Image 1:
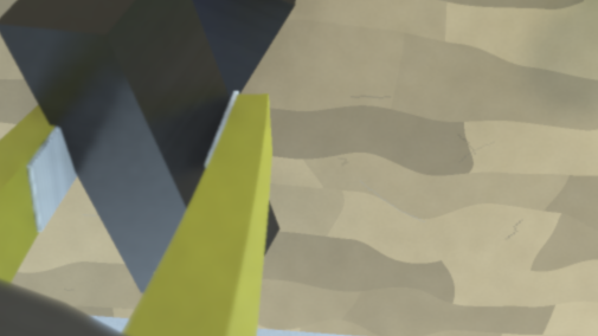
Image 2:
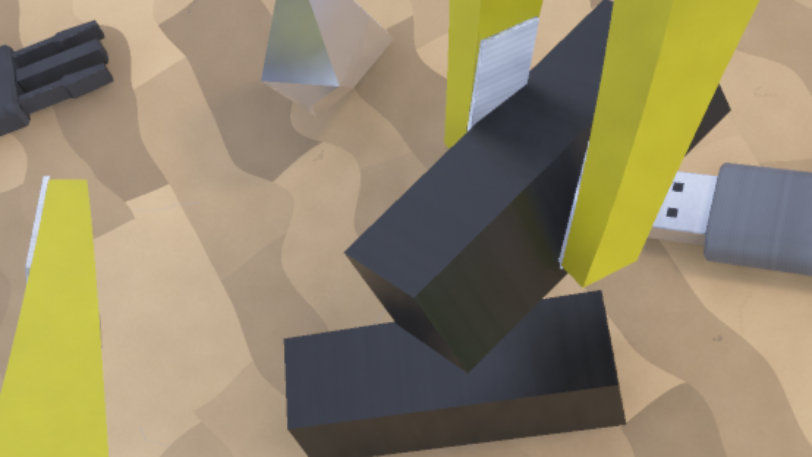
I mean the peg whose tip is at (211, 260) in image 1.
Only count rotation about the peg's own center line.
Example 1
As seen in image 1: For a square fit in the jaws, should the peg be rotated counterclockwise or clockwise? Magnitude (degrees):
counterclockwise, 21 deg
